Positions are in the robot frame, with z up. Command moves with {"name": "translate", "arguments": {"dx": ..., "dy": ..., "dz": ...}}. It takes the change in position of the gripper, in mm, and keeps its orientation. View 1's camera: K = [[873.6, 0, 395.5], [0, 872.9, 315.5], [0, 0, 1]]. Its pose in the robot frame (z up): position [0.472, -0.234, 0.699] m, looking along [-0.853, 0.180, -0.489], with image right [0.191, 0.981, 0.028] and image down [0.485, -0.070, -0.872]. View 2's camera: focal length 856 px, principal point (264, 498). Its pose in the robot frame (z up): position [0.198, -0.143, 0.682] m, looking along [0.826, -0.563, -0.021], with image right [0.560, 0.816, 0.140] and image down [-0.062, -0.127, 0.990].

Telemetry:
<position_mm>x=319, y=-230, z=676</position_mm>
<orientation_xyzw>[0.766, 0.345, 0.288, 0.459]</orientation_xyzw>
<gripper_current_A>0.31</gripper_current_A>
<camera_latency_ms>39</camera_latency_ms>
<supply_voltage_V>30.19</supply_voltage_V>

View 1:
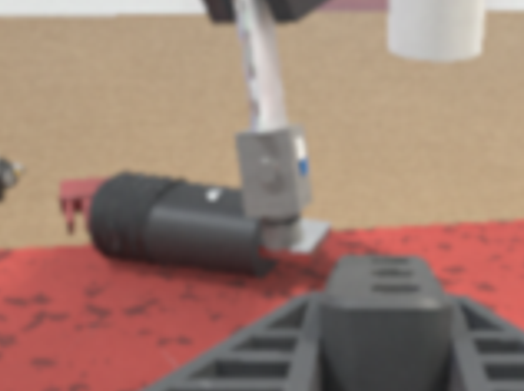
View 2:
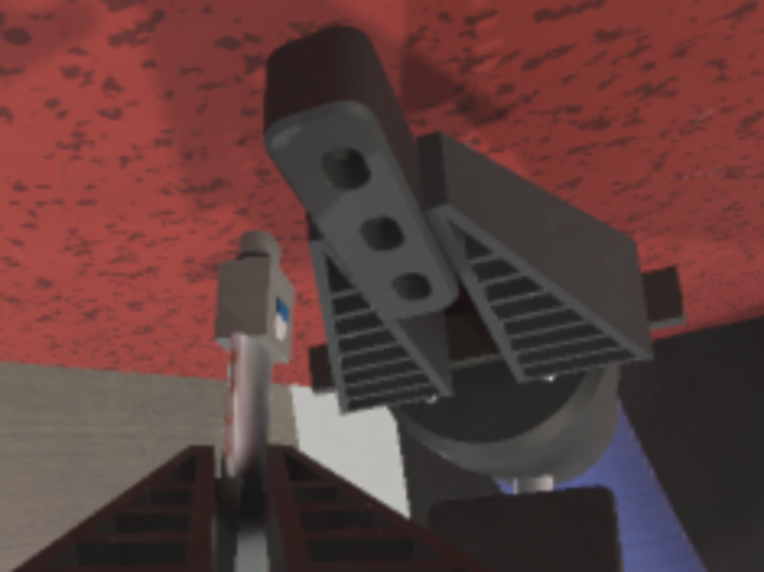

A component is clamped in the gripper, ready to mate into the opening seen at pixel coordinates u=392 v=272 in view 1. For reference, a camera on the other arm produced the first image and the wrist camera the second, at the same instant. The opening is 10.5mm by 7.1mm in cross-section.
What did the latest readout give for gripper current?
0.31 A
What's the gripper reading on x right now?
319 mm
